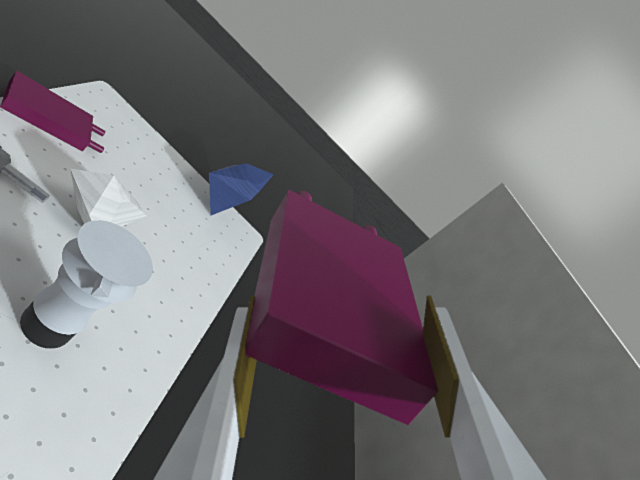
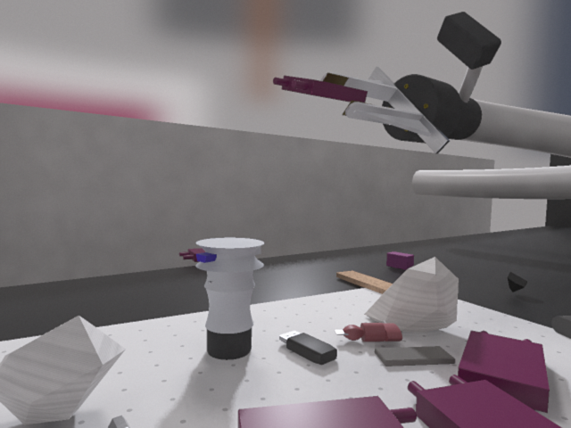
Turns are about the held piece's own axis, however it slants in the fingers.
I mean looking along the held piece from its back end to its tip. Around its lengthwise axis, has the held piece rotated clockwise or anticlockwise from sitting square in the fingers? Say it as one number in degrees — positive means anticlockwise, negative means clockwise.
-29.3
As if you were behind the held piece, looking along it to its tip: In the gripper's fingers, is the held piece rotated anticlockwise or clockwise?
Clockwise
